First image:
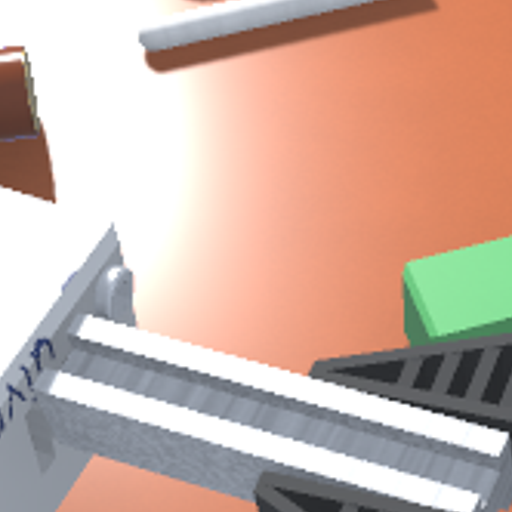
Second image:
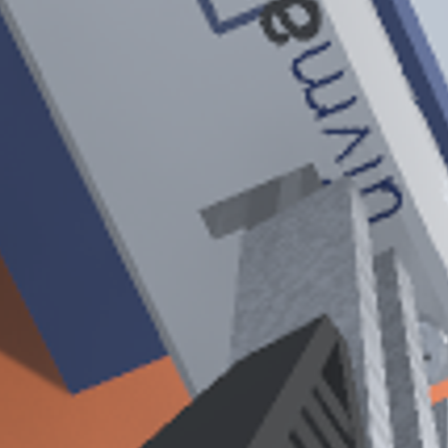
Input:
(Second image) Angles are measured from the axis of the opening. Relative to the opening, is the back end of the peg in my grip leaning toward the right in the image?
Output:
Yes
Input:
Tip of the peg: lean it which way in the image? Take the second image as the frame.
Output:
Right
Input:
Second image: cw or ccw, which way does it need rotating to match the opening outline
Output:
cw
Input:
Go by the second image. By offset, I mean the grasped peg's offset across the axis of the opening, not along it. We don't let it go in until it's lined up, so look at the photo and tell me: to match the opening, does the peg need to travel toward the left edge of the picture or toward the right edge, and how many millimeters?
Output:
Toward the left edge, 4.2 mm
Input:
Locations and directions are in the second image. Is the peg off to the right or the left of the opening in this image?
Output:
The right
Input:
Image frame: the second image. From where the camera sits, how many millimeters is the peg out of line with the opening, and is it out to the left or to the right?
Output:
4.2 mm, to the right
